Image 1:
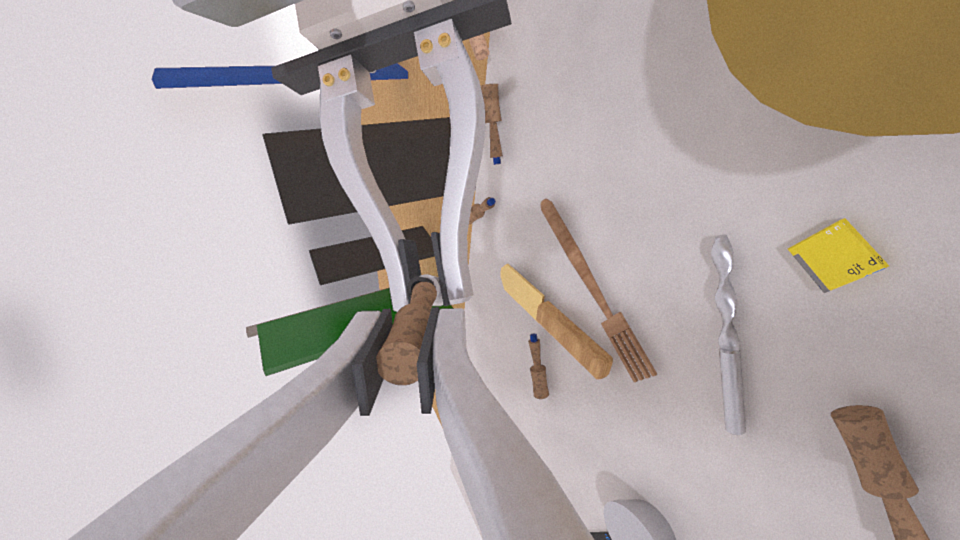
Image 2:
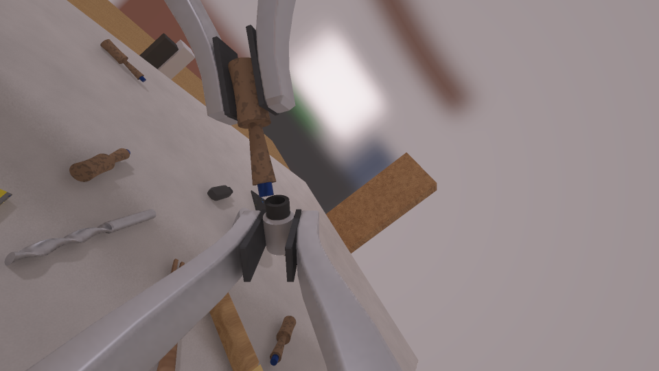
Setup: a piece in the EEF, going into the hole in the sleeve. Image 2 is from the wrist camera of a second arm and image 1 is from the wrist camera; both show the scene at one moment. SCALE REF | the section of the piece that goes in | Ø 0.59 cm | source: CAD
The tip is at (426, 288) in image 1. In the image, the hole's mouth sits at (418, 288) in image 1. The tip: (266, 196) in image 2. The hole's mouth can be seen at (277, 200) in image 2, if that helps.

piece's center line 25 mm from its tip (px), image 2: (256, 135)
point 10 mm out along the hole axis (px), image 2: (275, 178)
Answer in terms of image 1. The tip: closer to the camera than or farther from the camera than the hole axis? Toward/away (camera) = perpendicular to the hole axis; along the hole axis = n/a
closer
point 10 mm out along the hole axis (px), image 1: (407, 286)
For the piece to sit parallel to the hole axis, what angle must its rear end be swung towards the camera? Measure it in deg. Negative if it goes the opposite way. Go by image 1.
-20
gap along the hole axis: 0.15 cm
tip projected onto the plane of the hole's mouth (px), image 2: (267, 199)
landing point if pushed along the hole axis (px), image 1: (427, 288)
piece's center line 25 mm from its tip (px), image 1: (417, 315)
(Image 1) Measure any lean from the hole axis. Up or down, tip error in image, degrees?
Up 22°
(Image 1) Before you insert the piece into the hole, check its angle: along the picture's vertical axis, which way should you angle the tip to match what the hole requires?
Down
